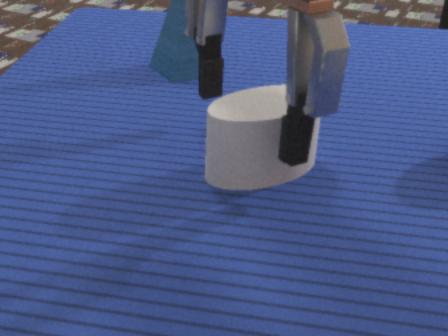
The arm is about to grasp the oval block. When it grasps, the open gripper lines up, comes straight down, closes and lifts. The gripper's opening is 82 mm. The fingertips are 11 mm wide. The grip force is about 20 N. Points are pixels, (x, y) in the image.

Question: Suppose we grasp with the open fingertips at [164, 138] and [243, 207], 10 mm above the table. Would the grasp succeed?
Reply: No
